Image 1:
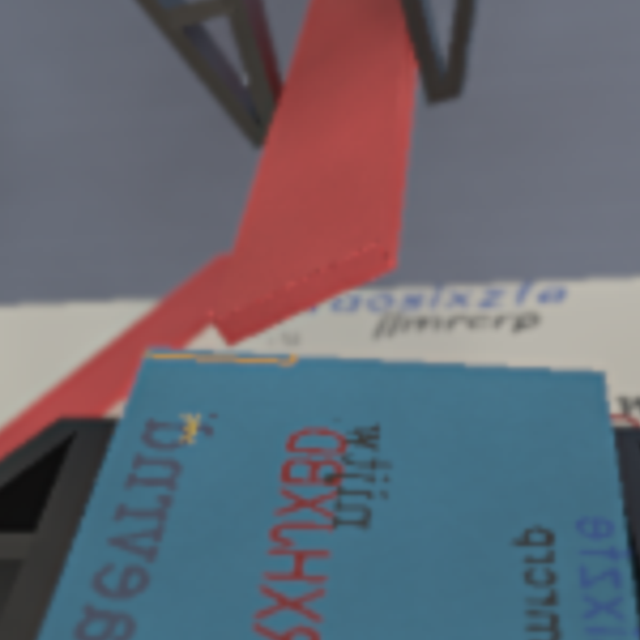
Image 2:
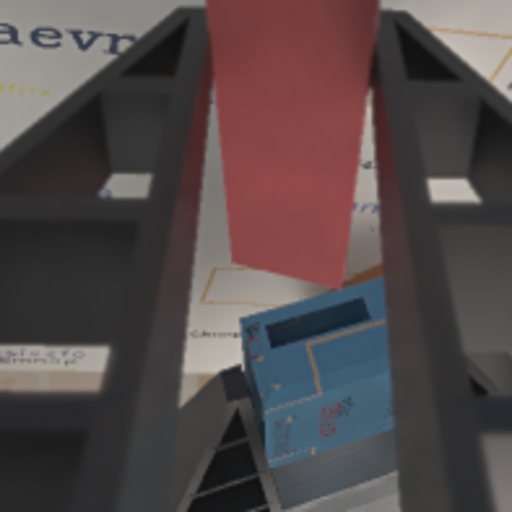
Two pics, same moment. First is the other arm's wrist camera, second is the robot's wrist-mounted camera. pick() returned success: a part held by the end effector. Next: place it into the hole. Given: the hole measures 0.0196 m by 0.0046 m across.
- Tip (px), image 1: [301, 297]
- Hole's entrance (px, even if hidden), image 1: [341, 473]
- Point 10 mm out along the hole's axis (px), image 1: [351, 401]
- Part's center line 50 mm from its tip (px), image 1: [344, 96]
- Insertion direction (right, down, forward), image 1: [-0.06, 0.56, -0.83]
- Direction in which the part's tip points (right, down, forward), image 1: [-0.06, 0.56, -0.83]
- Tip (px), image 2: [288, 267]
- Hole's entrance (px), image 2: [318, 322]
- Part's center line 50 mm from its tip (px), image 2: [291, 90]
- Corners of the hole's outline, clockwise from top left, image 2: [264, 325], [363, 296], [371, 319], [271, 349]
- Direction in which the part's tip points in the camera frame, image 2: [-0.02, 0.63, 0.77]
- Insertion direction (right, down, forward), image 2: [-0.02, 0.63, 0.77]
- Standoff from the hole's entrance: 27.6 mm
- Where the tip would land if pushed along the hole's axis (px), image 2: [287, 330]
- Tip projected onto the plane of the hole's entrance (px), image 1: [264, 471]
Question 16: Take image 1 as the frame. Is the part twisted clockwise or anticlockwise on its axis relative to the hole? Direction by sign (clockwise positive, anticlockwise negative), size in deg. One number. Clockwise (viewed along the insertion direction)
+31
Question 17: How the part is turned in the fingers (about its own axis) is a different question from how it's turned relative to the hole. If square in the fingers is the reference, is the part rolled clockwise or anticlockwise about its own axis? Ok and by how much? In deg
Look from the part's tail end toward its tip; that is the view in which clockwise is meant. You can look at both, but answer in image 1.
Clockwise, 14 degrees
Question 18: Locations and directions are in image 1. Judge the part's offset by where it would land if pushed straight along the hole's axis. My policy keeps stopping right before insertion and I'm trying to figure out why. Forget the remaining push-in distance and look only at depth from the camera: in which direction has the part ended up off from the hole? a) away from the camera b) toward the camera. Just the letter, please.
a
